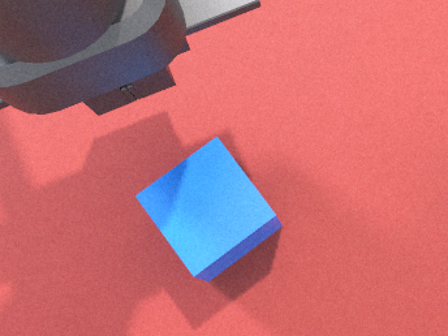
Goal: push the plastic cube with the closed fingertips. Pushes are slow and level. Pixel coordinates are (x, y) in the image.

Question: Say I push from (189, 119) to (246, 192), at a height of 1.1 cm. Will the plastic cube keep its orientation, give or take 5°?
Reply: No
